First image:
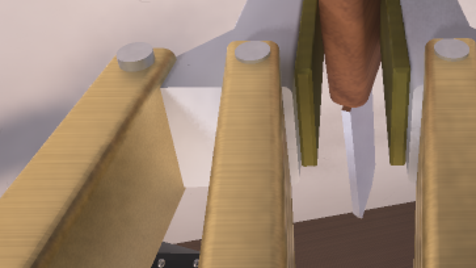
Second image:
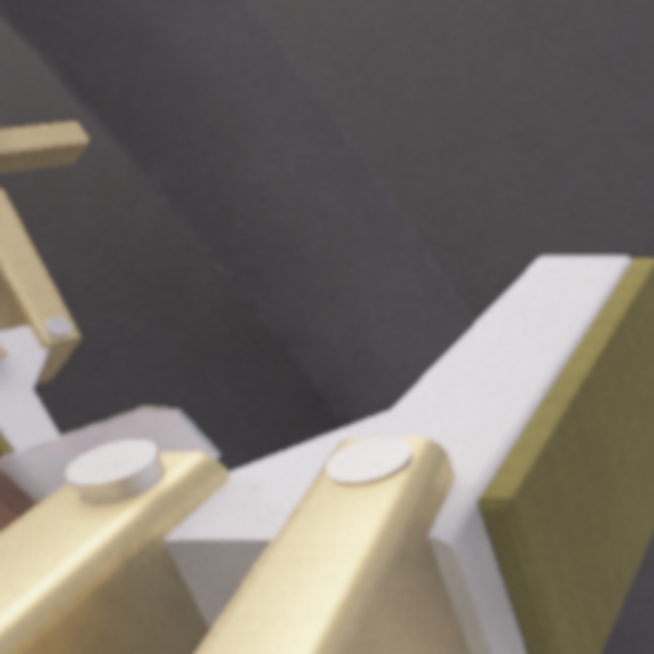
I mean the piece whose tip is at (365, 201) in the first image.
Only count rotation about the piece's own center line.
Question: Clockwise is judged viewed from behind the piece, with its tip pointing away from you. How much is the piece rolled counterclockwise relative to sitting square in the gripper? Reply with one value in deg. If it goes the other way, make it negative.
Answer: -18
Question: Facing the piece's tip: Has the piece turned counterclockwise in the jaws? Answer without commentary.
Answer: Yes
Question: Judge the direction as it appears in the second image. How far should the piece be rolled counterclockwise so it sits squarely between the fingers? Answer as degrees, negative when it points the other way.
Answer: -18
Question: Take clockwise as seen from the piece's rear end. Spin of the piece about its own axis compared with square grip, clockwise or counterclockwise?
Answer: Clockwise
